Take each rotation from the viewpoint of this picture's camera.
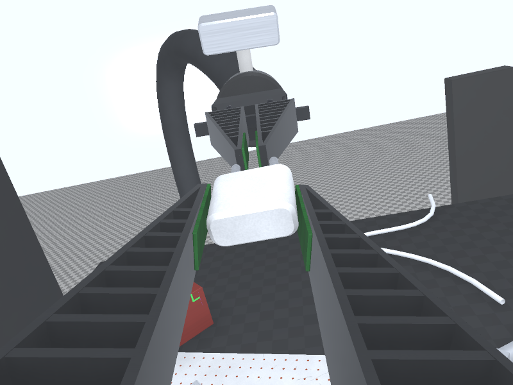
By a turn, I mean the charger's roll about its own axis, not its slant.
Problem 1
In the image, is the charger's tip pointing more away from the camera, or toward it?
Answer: Away
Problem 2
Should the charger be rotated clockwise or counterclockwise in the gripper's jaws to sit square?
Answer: Clockwise
